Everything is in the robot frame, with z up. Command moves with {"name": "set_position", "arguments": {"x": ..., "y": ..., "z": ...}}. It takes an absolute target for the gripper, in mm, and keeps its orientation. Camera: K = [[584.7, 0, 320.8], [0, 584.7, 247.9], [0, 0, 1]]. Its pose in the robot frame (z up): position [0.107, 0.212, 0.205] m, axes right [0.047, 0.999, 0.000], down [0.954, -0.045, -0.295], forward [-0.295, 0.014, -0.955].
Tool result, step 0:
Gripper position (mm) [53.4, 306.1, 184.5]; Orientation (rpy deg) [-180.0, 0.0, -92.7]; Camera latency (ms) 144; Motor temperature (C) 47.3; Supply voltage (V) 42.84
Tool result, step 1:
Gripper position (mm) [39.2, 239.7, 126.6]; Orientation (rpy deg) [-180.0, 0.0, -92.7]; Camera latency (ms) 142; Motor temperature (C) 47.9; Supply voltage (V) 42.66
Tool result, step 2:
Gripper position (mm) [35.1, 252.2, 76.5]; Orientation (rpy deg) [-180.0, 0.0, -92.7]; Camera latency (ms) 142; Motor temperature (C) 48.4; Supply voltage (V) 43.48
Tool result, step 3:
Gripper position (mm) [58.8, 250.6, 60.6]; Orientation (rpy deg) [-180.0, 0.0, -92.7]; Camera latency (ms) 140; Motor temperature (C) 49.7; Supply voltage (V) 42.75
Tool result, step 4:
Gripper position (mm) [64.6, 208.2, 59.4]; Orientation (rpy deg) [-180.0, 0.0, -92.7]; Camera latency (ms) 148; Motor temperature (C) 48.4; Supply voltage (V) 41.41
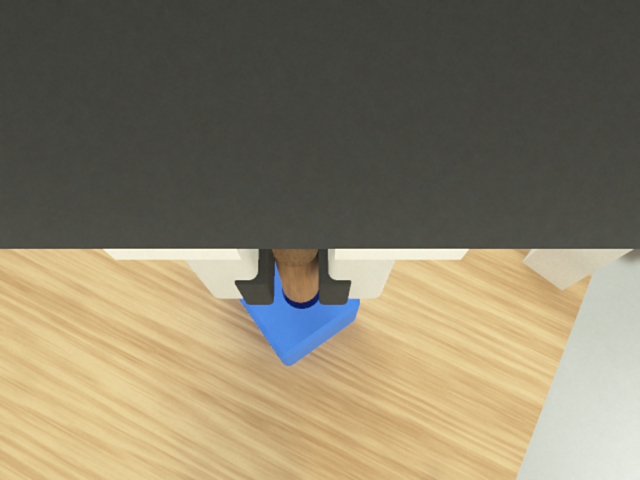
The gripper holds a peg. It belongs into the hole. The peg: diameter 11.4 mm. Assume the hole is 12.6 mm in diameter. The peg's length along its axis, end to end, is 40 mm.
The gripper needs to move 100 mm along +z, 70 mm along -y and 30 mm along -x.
{"name": "set_position", "arguments": {"x": 34.6, "y": 138.2, "z": 159.4}}

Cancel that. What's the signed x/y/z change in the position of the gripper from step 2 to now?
[29.5, -44.0, -17.1]

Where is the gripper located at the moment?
[64.6, 208.2, 59.4]
